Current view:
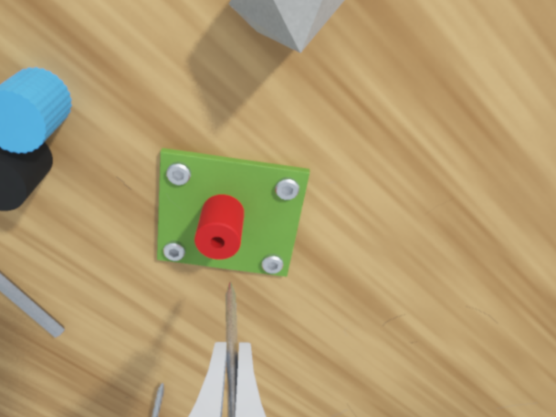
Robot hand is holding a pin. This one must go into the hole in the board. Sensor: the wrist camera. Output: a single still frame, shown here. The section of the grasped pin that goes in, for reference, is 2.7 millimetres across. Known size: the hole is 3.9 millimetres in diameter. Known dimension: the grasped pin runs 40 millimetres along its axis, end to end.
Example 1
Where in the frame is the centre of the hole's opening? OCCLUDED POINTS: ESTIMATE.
x=217, y=242

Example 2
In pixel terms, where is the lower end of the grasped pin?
x=230, y=282

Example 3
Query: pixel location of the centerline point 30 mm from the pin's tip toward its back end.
x=233, y=393

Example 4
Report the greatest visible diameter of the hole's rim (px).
15 px

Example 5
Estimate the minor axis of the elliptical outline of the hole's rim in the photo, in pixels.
12 px

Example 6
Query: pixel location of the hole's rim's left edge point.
x=210, y=241

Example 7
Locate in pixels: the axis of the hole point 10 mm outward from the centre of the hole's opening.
x=212, y=266

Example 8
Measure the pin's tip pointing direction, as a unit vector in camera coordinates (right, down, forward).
[-0.07, -0.69, 0.72]

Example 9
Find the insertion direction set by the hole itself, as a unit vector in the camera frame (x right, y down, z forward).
[0.04, -0.53, 0.85]

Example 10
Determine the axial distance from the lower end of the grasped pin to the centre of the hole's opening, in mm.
7.5 mm

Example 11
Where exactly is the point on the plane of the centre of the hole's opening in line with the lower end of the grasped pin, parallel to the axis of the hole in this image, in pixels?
x=232, y=263

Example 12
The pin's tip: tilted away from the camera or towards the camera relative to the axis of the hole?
Towards

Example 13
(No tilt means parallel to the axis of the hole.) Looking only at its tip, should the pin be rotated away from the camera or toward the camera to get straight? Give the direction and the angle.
Away from the camera, 10°

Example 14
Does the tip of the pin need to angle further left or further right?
Further right

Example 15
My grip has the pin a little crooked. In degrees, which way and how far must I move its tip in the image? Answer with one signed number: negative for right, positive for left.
-8°

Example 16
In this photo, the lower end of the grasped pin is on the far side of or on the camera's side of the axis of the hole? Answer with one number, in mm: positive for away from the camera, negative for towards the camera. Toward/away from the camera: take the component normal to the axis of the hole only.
6.4

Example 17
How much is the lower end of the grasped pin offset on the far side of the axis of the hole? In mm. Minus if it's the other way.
6.4
